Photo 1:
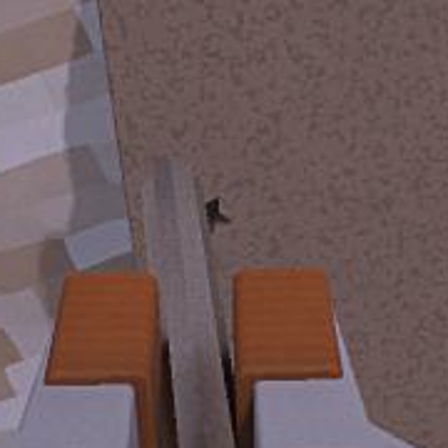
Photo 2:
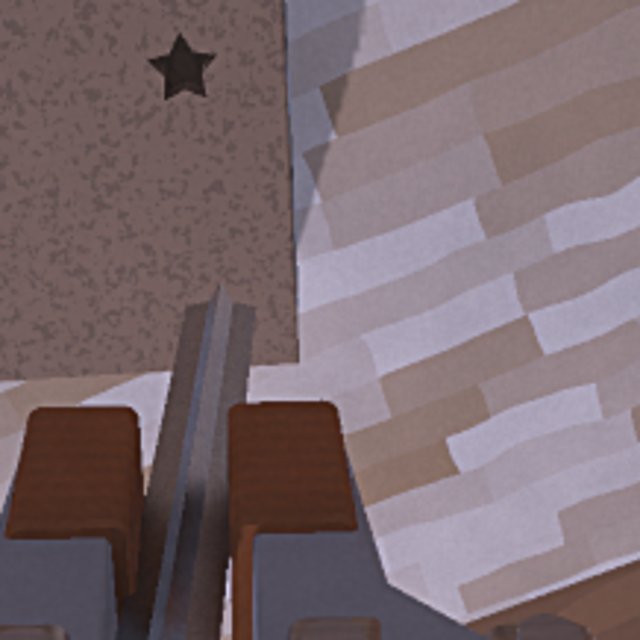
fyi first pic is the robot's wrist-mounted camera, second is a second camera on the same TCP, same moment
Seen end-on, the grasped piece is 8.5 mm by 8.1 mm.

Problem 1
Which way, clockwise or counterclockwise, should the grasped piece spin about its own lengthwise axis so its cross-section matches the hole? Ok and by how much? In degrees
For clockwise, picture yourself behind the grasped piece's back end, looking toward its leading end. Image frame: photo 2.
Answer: counterclockwise, 3°
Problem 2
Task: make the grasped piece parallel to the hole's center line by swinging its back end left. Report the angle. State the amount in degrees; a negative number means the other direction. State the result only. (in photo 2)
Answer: -3
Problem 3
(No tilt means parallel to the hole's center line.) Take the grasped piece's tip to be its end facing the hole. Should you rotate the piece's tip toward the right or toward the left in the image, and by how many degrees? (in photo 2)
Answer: Toward the left, 3°
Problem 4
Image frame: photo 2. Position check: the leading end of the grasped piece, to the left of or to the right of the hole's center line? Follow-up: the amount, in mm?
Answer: right, 6.9 mm
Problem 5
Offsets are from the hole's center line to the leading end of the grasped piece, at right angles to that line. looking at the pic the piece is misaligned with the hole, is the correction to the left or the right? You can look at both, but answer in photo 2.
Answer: to the left
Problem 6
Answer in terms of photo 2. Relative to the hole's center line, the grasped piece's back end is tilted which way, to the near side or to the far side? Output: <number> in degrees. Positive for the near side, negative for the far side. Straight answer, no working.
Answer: 1
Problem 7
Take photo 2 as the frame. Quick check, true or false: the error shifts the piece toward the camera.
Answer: False
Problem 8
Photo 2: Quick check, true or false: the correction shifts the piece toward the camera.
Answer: True
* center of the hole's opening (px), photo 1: [205, 217]
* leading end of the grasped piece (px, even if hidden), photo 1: [170, 173]
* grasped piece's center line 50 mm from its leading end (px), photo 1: [197, 391]
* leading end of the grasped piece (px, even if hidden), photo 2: [221, 315]
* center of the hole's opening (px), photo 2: [182, 69]
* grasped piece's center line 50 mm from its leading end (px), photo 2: [184, 549]
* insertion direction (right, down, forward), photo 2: [0.01, -0.59, 0.81]
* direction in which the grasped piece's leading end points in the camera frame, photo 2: [0.07, -0.57, 0.82]
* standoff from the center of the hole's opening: 26.9 mm
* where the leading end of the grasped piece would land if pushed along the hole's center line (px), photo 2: [224, 228]
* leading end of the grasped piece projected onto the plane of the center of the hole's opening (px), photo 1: [170, 99]
